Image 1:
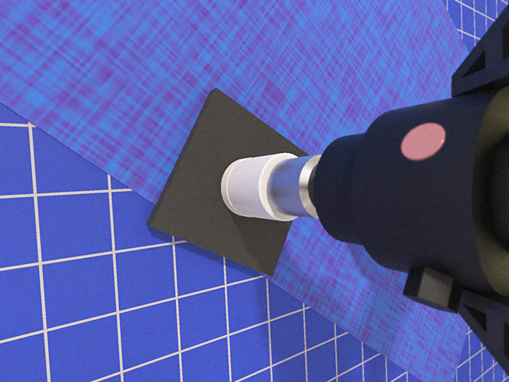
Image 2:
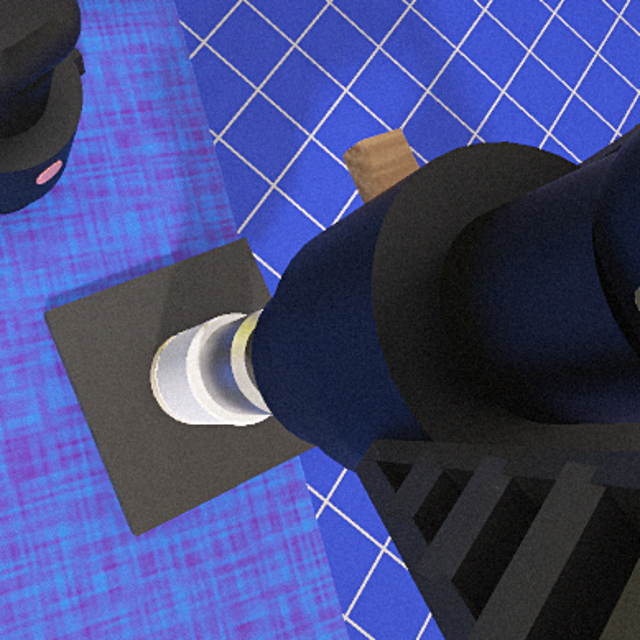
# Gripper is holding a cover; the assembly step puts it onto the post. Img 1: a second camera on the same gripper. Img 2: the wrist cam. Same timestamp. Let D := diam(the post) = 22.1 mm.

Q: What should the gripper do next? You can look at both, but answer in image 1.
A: Tilt the cover's rear end 2° toward the camera, pivoting on its leading end. Move the cover 0.8 mm up in the image and 2.9 mm away from the camera. Then guide it straight on.
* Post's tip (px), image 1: (327, 186)
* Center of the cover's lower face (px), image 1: (350, 189)
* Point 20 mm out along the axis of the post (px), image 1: (379, 186)
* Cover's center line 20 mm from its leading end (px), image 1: (415, 190)
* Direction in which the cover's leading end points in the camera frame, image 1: [-0.58, -0.02, 0.81]
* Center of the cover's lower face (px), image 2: (333, 359)
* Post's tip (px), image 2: (286, 359)
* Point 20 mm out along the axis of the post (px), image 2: (347, 347)
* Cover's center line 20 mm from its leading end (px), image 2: (410, 341)
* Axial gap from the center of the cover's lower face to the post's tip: 11.8 mm
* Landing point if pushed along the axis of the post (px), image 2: (298, 365)
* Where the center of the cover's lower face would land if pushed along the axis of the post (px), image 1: (321, 189)
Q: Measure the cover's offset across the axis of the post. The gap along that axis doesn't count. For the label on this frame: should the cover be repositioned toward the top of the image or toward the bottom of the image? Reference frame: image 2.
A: Top
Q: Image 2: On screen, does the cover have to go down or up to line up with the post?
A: Up
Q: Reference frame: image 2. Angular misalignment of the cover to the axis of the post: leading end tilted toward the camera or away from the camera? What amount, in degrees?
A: 1° away
